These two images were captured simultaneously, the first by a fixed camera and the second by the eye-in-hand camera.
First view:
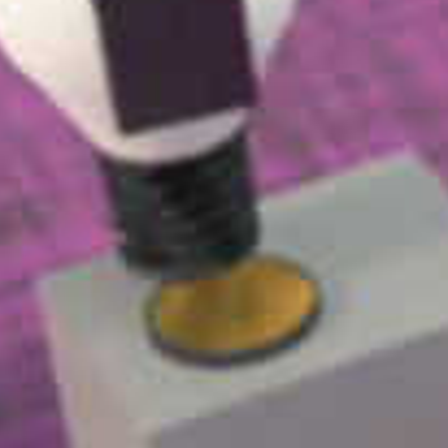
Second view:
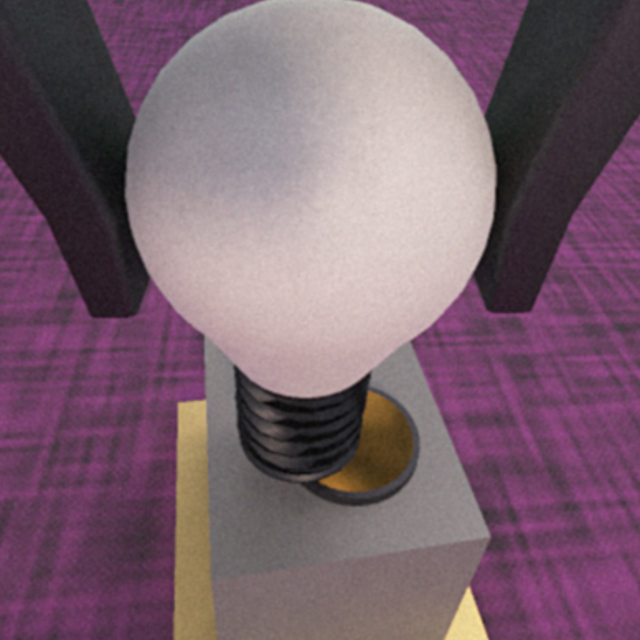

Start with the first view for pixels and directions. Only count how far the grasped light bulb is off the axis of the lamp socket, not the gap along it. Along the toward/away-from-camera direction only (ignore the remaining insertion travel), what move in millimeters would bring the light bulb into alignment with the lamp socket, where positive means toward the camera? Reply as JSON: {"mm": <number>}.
{"mm": 11.2}
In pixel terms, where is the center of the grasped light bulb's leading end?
[190, 245]
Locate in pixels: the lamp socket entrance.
[232, 304]
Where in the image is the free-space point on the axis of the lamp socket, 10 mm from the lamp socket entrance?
[223, 256]
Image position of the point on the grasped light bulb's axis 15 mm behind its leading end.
[177, 173]
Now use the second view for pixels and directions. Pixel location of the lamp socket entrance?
[351, 435]
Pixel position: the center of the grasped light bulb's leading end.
[299, 431]
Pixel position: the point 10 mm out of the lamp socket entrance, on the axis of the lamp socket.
[356, 405]
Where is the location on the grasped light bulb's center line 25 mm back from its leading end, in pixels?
[304, 345]
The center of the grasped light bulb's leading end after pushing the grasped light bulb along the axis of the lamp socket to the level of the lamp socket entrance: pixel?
[298, 449]
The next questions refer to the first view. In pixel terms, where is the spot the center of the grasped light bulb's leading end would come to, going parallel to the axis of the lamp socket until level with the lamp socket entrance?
[195, 274]
